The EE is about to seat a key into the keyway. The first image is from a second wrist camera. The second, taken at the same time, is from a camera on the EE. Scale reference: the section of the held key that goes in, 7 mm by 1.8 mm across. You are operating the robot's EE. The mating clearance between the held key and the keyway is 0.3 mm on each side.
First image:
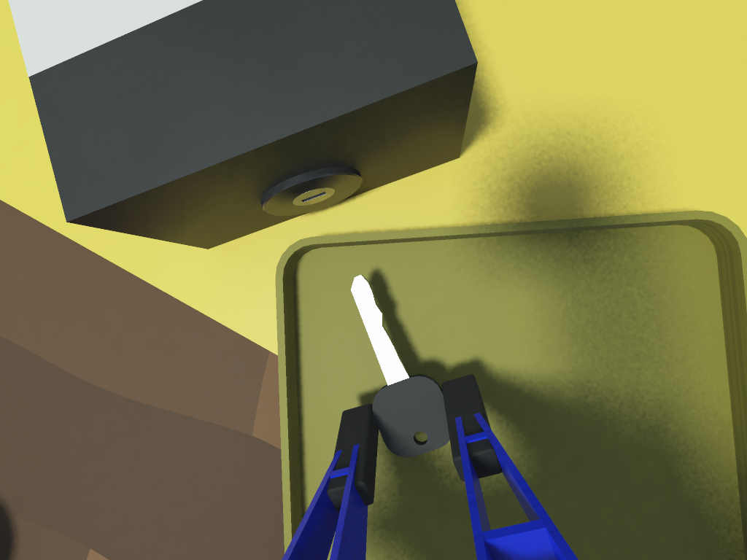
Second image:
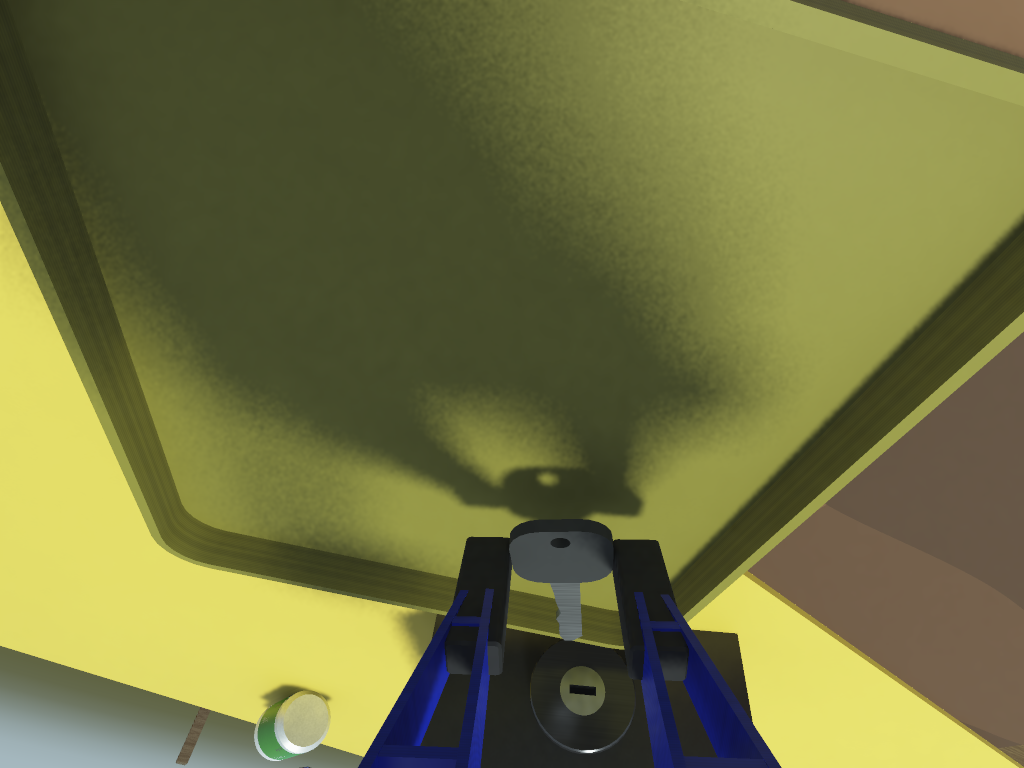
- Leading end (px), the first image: (358, 276)
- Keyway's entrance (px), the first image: (314, 196)
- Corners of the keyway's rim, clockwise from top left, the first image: (301, 200), (324, 191), (326, 193), (303, 202)
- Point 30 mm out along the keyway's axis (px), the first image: (344, 292)
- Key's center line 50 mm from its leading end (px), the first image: (420, 435)
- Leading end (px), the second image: (568, 637)
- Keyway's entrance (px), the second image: (582, 690)
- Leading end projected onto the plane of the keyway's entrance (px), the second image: (566, 672)
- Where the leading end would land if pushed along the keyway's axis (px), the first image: (332, 194)
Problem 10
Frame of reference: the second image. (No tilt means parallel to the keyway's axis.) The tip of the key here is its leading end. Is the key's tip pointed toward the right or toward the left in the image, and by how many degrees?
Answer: Toward the right, 3°
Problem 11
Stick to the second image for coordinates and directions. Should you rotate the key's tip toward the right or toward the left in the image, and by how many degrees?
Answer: Toward the left, 3°
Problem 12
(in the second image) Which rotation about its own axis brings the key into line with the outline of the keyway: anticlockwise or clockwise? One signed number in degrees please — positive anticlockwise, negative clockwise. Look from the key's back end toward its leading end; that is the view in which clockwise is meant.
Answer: -3
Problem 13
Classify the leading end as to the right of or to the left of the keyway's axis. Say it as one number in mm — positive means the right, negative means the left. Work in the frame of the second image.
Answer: -5.0
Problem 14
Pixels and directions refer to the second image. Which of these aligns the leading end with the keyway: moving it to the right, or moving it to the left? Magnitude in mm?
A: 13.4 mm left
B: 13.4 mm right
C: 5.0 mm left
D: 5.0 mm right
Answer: D
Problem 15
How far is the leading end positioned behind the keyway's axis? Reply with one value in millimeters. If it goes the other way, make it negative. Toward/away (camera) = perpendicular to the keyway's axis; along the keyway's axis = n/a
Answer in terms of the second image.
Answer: 4.0
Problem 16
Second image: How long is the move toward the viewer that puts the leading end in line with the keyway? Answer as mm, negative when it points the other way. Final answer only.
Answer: 4.0
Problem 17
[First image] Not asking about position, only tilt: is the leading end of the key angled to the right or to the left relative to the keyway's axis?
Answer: Left
